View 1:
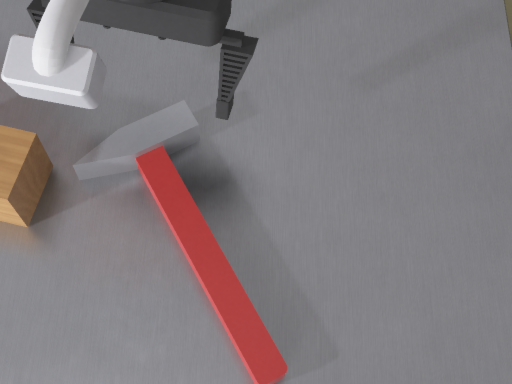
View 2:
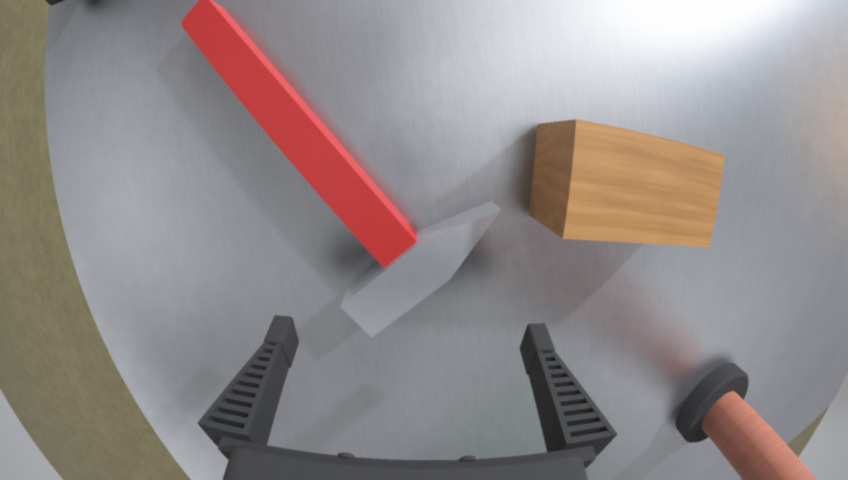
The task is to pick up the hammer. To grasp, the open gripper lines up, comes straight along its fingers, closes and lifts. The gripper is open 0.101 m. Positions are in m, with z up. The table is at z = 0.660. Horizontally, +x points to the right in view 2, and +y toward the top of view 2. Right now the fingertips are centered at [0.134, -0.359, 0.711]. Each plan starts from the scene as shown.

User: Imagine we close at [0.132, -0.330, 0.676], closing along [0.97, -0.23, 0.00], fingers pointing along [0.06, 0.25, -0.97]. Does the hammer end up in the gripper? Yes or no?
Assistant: No

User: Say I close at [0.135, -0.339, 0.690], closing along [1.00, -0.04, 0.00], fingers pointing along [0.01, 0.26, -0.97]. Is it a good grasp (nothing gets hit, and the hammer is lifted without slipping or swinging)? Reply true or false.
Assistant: false

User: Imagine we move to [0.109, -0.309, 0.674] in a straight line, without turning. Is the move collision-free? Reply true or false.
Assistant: false
